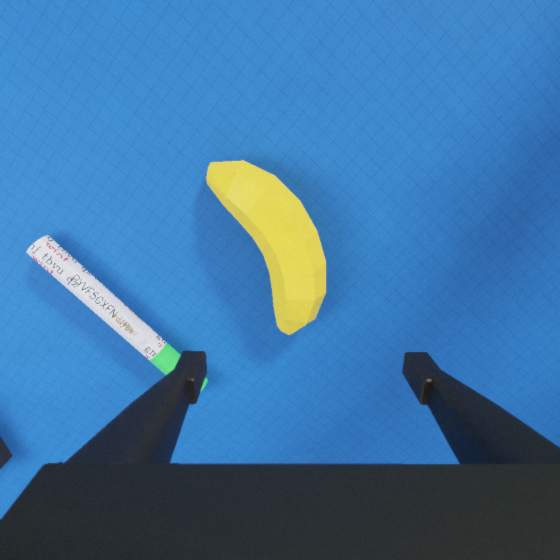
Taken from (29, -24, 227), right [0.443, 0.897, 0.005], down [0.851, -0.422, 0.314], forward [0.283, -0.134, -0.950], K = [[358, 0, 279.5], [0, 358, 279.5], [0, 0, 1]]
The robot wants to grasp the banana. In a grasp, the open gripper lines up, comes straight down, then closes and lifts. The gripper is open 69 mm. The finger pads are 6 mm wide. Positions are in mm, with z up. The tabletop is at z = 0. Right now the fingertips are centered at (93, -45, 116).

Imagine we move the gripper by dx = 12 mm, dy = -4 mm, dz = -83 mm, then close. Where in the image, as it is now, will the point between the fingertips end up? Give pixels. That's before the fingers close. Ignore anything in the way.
(298, 305)

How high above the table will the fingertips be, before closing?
33 mm

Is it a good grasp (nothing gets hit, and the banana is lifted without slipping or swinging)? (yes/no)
no

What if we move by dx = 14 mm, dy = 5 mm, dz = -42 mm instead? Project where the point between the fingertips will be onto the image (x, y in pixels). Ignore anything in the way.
(321, 334)

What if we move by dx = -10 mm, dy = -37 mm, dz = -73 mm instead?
(227, 303)

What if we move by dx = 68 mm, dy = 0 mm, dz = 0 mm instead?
(376, 494)

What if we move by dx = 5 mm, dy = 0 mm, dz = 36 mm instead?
(322, 450)
